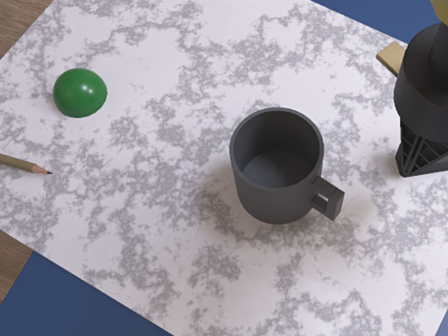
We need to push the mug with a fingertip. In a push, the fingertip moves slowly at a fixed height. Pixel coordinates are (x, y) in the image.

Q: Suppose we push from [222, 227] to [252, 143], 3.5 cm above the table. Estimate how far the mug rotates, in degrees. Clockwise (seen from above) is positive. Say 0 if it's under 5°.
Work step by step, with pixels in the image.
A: In the image, it goes mostly up.
The center of mass is at [282, 174].
The push's line passes left of the center of mass.
Pushing up, left of the center of mass, turns it clockwise.
Answer: 50
